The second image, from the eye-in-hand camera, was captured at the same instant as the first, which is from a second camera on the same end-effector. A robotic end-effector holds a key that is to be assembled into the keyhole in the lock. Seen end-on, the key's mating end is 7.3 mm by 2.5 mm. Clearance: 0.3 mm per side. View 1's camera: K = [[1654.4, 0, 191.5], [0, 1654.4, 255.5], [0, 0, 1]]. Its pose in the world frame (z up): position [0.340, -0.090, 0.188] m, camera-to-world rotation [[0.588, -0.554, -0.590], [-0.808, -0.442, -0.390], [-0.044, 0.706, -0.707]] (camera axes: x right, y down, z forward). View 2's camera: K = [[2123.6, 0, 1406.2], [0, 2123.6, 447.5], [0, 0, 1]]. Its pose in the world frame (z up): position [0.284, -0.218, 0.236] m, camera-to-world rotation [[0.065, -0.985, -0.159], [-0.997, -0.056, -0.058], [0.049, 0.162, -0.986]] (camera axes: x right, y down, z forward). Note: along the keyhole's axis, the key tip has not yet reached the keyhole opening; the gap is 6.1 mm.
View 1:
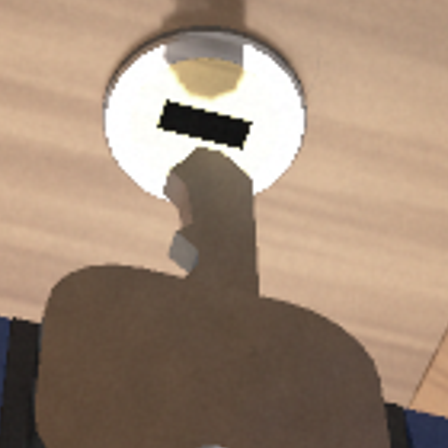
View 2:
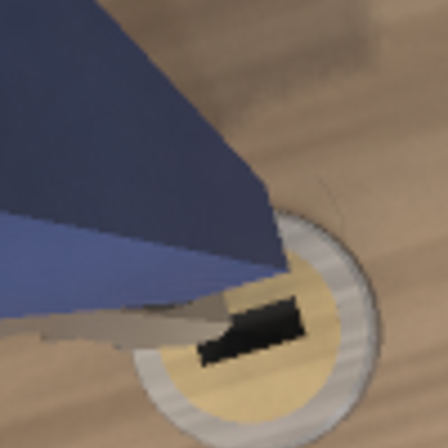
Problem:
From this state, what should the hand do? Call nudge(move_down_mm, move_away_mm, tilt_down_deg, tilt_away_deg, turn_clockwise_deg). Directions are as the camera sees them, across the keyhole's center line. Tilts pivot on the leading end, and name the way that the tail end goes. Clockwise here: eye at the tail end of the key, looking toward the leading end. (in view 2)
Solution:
nudge(0.2, -0.1, 0, 0, 0)
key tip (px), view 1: (205, 159)
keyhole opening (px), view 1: (204, 124)
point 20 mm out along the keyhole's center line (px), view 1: (206, 259)
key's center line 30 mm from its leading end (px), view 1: (209, 389)
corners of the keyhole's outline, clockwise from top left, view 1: (165, 98), (253, 121), (242, 149), (156, 128)
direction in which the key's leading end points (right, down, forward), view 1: [0.00, -0.58, 0.81]
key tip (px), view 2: (201, 324)
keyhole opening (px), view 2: (248, 331)
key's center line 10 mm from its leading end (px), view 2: (114, 315)
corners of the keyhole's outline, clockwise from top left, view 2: (190, 326), (295, 295), (307, 336), (202, 367)
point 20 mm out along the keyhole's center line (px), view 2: (78, 316)
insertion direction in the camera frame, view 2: [0.00, -0.01, 1.00]
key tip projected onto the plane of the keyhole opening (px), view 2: (248, 328)
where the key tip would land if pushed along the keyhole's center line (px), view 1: (205, 122)
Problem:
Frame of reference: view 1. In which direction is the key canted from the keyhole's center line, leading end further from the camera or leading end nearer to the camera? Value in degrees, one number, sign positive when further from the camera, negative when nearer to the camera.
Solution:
0
